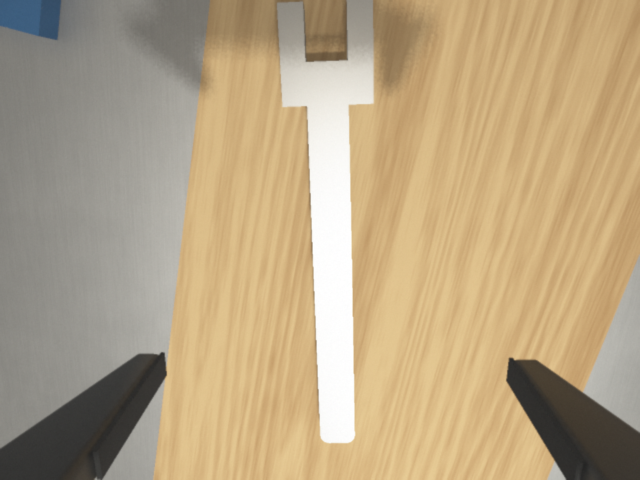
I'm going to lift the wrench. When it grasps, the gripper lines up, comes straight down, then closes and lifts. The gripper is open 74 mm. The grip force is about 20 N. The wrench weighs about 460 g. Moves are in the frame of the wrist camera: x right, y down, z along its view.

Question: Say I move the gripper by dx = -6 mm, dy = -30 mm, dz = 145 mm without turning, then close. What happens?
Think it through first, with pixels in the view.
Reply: Open fingertips: (243, 234) and (384, 235)
Their height above the table: 4 mm
Way in: clear.
The fingers overlap it by 7 mm from their tips.
Width at the pads: 19 mm
Once gripped, the pads press on it head-on.
Weight: about 460 g
Center of mass: (331, 227), 4 mm horizontally from the middle of where it's gripped
The pads can hold that.
Answer: It's held firmly, and lifts cleanly.
